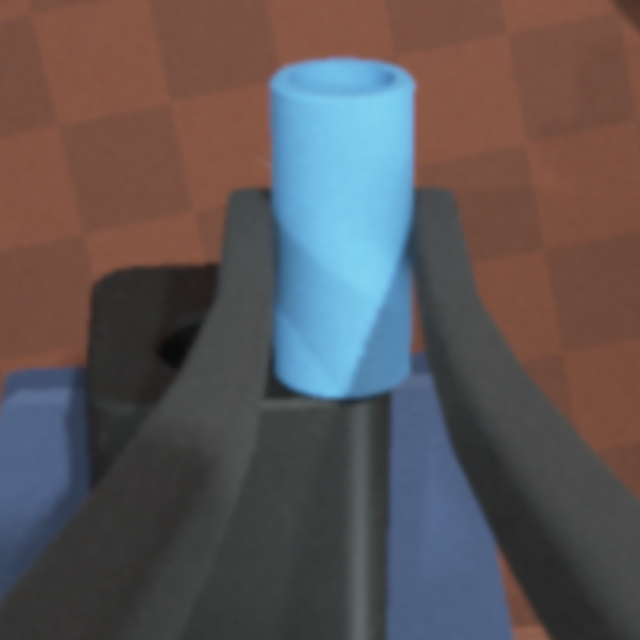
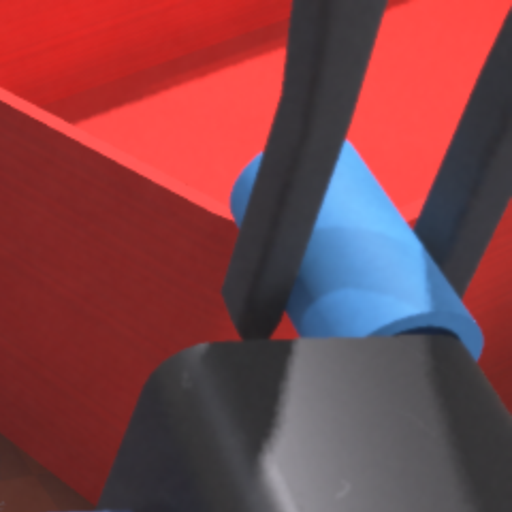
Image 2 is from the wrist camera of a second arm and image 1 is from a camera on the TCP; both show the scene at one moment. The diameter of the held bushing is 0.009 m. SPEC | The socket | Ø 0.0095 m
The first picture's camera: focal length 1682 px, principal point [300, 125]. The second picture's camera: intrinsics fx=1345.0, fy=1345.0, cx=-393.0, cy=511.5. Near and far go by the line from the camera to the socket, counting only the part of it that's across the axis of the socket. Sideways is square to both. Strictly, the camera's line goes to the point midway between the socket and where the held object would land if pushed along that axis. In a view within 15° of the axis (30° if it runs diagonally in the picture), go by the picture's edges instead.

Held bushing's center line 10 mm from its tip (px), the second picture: [344, 267]
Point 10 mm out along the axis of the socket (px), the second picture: [216, 335]
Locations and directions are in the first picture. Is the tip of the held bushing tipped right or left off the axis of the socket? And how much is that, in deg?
0 degrees
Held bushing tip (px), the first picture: [342, 365]
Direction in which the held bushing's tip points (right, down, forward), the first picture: [0.01, 0.95, 0.31]
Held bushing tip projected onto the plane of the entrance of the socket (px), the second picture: [409, 372]
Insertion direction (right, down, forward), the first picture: [0.00, 0.95, 0.33]
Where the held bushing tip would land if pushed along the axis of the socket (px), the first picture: [342, 374]
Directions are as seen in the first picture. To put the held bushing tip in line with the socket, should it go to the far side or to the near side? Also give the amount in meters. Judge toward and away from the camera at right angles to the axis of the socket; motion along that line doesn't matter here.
0.0050 m to the far side
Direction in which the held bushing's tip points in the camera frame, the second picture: [0.03, 0.75, -0.66]
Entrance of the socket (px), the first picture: [227, 341]
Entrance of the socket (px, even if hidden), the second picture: [263, 436]
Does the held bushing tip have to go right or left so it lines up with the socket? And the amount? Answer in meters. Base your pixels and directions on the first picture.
0.0078 m left
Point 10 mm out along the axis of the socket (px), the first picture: [225, 207]
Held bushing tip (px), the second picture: [405, 365]
